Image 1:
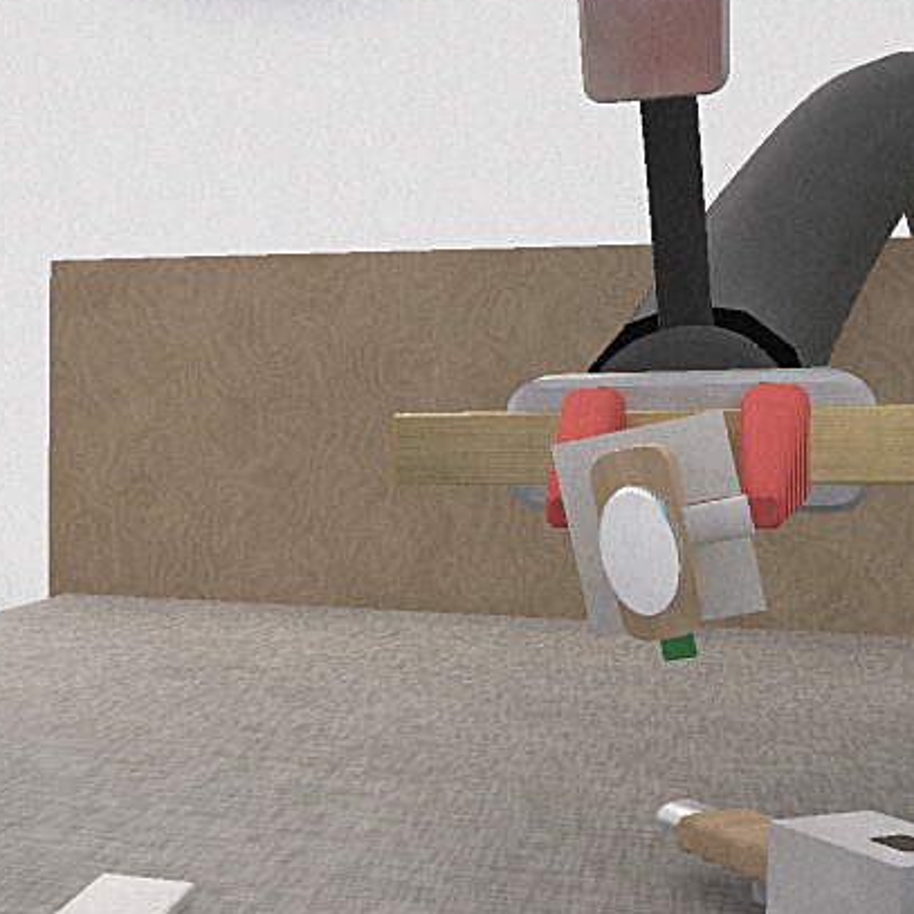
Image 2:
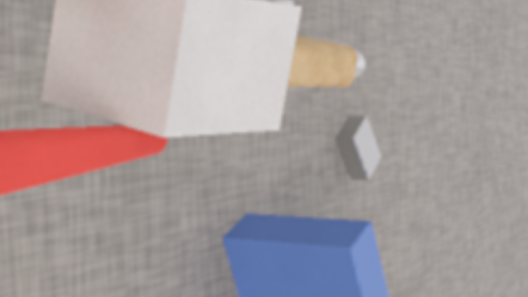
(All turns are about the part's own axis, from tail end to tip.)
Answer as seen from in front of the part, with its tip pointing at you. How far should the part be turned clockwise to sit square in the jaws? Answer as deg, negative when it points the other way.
11.9

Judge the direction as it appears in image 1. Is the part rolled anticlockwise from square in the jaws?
Yes

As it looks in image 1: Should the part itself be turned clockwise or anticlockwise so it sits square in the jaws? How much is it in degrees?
Clockwise, 11.9 degrees
